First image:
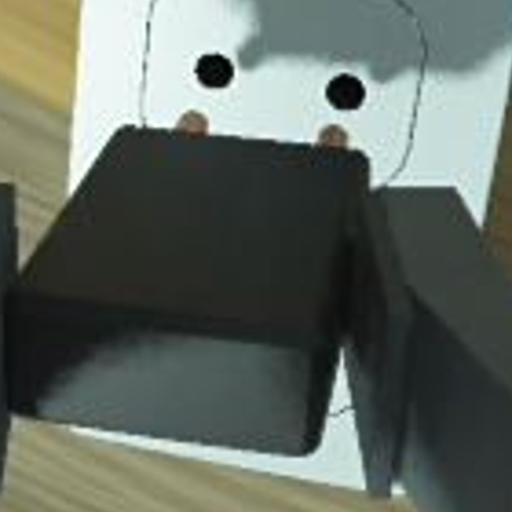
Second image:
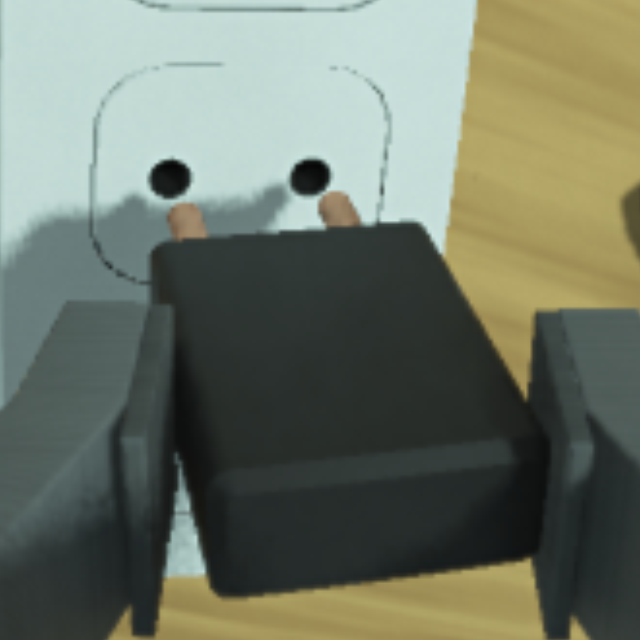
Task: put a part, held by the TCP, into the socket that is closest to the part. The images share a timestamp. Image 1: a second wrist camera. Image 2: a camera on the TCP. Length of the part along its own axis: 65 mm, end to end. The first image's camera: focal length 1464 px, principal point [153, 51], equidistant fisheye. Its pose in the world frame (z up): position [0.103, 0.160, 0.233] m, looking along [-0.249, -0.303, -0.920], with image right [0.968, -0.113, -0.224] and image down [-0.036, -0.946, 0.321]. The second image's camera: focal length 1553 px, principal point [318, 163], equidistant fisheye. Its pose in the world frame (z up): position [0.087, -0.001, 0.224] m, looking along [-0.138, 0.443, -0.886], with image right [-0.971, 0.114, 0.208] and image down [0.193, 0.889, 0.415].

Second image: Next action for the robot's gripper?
Roll the part 4.0° clockwise, as seen from its rear end. Shift the part 0.7 mm left and 1.9 mm to the far side. Then slide it straight in.
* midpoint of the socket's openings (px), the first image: [279, 82]
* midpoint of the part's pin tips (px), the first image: [263, 131]
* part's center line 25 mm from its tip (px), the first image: [230, 209]
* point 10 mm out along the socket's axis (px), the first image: [269, 107]
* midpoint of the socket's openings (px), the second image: [240, 178]
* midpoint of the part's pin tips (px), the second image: [259, 210]
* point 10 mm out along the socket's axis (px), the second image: [253, 211]
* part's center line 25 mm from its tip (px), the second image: [298, 309]
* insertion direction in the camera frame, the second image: [-0.21, -0.41, 0.89]
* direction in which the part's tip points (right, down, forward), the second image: [-0.21, -0.41, 0.89]
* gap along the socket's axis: 13.7 mm
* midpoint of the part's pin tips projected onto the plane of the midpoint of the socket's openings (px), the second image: [241, 164]
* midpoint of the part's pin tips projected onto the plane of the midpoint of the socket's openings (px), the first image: [278, 95]

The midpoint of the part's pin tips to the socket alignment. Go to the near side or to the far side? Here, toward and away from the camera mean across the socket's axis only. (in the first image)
near side

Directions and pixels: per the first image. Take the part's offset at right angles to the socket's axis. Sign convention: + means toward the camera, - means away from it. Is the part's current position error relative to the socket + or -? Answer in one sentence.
The error is -.
